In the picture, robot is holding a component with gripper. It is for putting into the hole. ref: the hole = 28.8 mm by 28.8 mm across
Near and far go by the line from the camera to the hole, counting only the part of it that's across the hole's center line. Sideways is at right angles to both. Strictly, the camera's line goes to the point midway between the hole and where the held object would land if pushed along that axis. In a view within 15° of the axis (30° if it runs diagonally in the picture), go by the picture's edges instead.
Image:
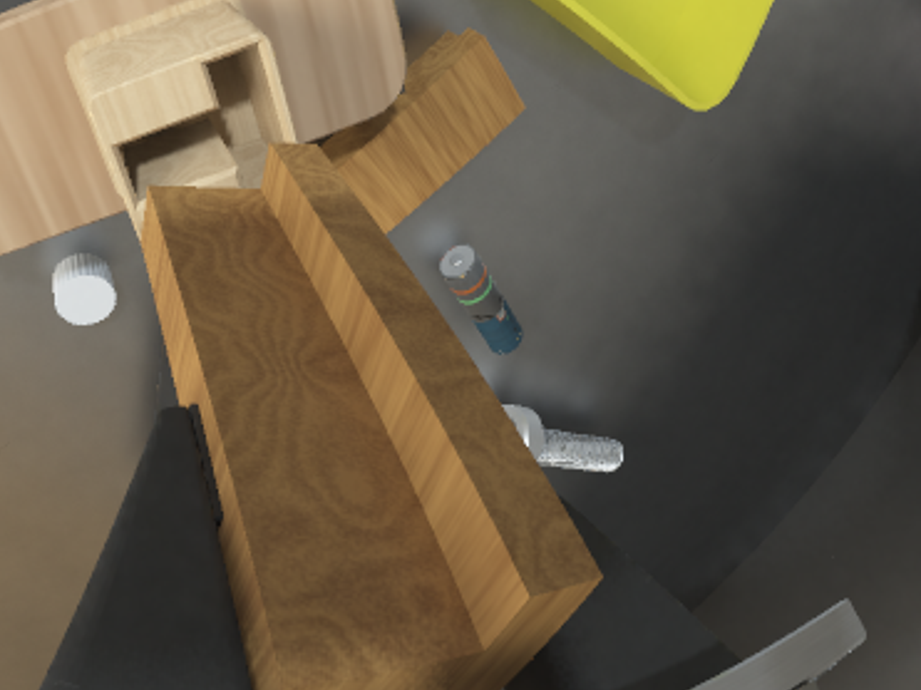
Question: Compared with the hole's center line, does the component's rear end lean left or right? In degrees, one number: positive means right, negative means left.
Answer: -1
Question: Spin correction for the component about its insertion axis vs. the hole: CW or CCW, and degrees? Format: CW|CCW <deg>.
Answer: CCW 24
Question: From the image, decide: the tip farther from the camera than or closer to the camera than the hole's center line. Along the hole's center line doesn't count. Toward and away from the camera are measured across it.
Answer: Farther
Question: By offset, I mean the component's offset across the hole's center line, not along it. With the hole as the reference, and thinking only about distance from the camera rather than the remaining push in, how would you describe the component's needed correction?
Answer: Closer to the camera
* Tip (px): (224, 216)
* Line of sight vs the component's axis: 33°
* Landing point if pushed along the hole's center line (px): (209, 186)
